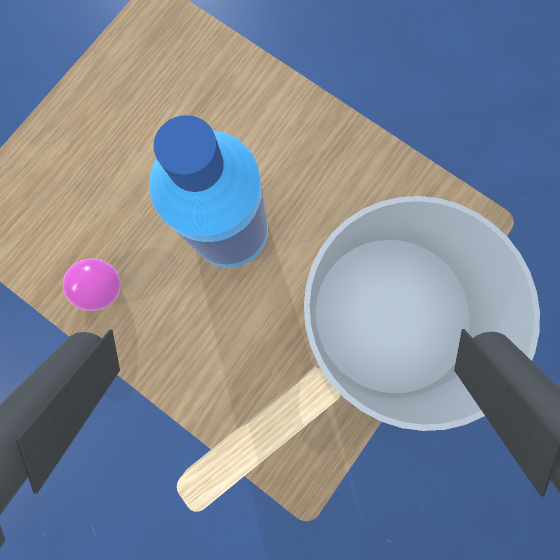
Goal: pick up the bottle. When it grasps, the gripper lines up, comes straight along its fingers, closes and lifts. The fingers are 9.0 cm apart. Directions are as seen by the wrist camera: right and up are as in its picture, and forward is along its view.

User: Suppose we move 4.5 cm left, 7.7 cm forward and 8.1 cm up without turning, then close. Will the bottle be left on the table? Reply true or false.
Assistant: false

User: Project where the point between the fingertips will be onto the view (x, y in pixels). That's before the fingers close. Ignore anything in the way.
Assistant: (184, 144)

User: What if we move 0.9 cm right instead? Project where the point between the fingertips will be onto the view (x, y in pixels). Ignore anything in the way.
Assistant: (319, 351)

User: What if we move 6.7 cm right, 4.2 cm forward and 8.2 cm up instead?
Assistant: (464, 110)
